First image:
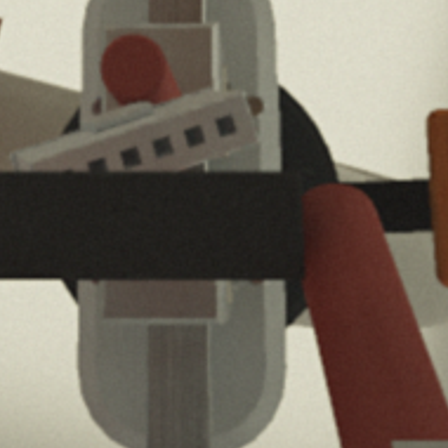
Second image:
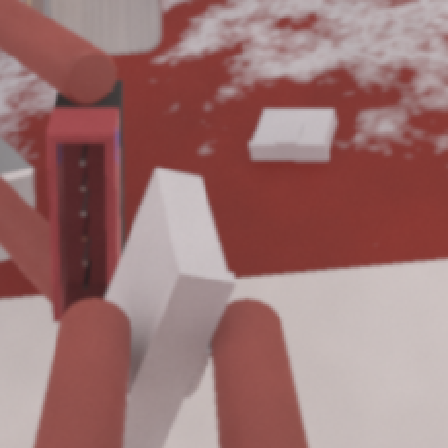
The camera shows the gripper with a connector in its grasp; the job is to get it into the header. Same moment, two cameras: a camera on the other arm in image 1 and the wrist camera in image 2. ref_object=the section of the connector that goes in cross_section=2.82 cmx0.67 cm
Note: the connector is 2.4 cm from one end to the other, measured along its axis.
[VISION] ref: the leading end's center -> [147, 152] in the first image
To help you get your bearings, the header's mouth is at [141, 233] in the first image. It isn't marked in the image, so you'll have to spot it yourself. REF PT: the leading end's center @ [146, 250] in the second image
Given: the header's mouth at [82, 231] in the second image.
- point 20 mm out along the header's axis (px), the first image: [141, 238]
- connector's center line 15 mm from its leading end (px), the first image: [127, 147]
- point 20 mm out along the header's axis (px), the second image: [71, 302]
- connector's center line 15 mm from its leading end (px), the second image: [159, 322]
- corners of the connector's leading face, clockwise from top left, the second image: [155, 166], [200, 176], [138, 328], [95, 321]
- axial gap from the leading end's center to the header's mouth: 7 mm
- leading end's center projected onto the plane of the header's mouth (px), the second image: [147, 227]
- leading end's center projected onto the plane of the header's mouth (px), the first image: [147, 146]
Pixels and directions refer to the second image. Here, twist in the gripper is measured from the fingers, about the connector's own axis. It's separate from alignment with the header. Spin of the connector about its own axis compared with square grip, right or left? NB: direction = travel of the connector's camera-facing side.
right
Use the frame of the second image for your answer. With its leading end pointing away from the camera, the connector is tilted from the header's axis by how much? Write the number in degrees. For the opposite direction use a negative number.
-9
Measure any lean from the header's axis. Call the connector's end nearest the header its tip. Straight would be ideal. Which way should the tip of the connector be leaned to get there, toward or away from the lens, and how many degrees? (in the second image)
Away from the lens, 9°
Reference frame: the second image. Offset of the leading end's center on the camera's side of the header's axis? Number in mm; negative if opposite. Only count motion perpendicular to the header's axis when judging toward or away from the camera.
2
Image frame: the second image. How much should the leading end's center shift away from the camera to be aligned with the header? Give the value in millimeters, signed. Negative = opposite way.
2
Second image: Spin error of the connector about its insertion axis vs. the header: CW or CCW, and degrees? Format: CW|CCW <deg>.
CW 18
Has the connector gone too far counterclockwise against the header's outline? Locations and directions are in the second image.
No
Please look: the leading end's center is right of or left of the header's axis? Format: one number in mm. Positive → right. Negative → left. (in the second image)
10
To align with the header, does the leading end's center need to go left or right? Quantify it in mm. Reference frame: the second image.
10 mm left
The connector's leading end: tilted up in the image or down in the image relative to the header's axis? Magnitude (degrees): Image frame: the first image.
8° down
